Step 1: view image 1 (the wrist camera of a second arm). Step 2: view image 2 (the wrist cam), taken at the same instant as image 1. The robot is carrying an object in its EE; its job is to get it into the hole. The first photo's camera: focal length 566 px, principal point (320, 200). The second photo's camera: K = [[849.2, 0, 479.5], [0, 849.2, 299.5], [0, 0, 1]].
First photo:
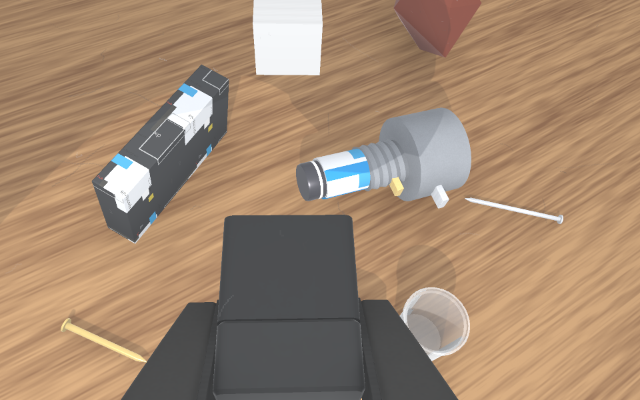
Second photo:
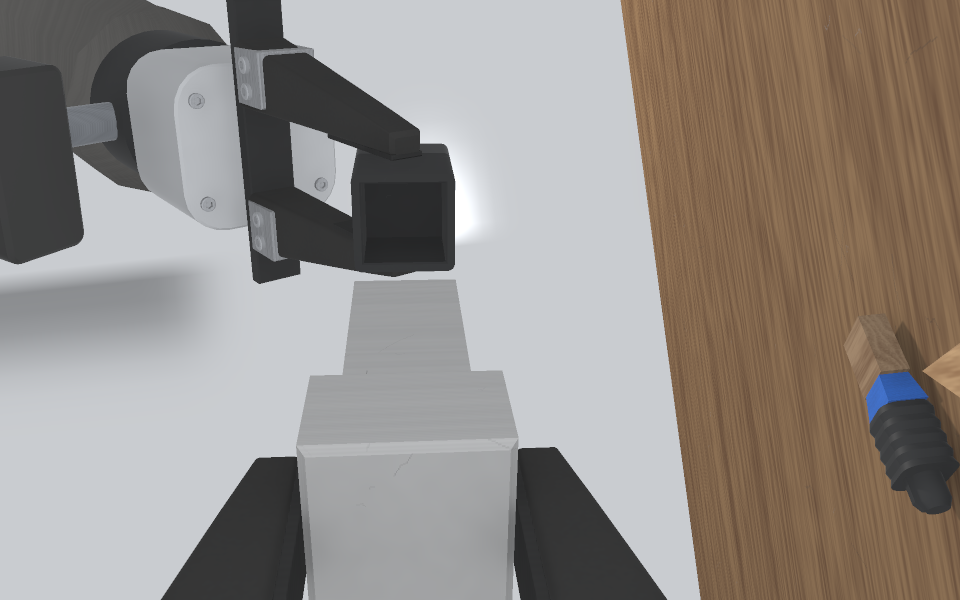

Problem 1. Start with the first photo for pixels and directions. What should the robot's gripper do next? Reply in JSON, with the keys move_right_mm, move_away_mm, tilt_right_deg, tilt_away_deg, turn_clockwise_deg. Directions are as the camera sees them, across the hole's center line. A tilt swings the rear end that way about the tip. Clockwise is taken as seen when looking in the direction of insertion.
{"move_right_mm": 0.0, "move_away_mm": 0.0, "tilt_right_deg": 0, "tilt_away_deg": 0, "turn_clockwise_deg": 0}
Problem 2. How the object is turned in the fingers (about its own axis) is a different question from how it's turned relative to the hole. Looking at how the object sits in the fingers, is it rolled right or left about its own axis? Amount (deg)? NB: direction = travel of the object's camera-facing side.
0°
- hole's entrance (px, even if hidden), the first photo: (288, 246)
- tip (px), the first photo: (287, 50)
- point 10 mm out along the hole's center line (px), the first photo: (288, 206)
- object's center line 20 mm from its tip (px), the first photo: (287, 3)
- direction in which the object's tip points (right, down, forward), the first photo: [0.03, 0.84, -0.55]
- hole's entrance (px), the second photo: (404, 224)
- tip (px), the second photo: (406, 325)
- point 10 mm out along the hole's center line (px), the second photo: (404, 237)
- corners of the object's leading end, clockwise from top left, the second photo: (354, 281), (455, 279), (455, 368), (358, 371)
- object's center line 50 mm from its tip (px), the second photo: (409, 487)
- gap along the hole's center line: 60.6 mm
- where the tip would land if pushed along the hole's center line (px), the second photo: (404, 224)
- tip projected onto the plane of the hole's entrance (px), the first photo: (288, 246)
